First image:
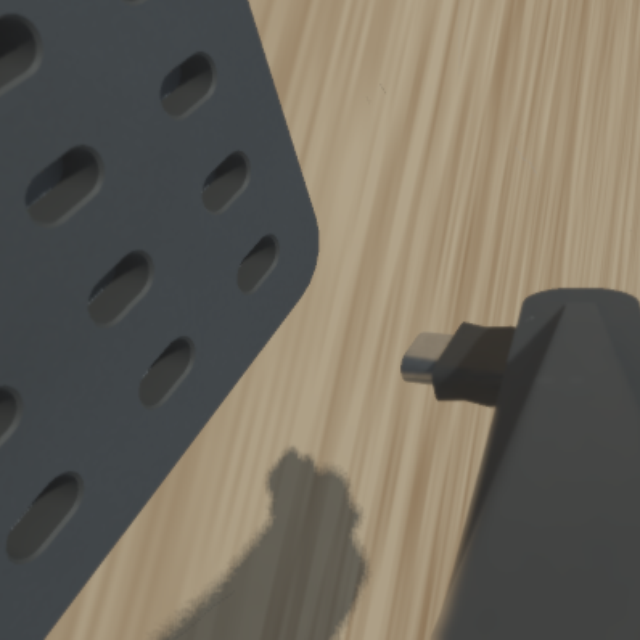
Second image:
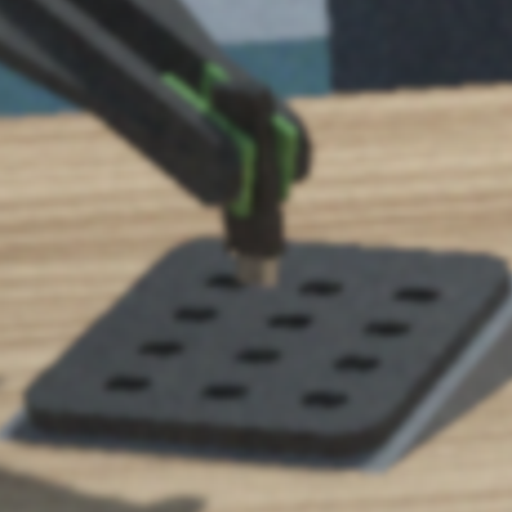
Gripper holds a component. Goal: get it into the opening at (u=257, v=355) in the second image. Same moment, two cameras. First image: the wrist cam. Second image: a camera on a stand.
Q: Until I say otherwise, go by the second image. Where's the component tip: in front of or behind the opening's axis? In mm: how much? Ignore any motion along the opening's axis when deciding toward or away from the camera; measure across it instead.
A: in front, 21.4 mm

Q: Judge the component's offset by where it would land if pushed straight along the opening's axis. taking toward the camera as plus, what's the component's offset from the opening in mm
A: +21.4 mm

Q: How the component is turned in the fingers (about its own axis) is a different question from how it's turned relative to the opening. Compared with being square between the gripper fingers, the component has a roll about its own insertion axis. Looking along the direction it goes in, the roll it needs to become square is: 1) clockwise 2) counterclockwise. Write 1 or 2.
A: 1

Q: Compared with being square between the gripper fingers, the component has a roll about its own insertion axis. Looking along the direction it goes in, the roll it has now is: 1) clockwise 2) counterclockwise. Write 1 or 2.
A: 2

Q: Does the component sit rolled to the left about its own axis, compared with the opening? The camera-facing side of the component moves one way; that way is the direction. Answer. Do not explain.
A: yes

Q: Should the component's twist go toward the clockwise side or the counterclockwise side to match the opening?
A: counterclockwise

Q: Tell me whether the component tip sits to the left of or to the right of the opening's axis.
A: right

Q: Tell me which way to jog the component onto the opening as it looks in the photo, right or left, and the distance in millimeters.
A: Left, 2.1 millimeters

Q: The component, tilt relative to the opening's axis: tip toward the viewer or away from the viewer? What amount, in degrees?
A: toward, 4°

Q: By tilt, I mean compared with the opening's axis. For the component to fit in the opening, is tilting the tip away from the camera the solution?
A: Yes

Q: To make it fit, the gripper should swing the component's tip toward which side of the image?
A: Right

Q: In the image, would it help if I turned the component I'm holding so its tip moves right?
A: Yes
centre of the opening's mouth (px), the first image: (122, 288)
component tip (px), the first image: (414, 356)
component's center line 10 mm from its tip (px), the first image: (492, 364)
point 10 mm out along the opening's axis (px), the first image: (208, 305)
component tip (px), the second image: (258, 280)
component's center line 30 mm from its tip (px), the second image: (242, 98)
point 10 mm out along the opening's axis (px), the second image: (248, 301)
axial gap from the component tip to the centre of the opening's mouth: 23.2 mm
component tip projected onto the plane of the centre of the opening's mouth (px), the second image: (279, 410)
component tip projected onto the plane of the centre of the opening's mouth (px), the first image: (244, 322)
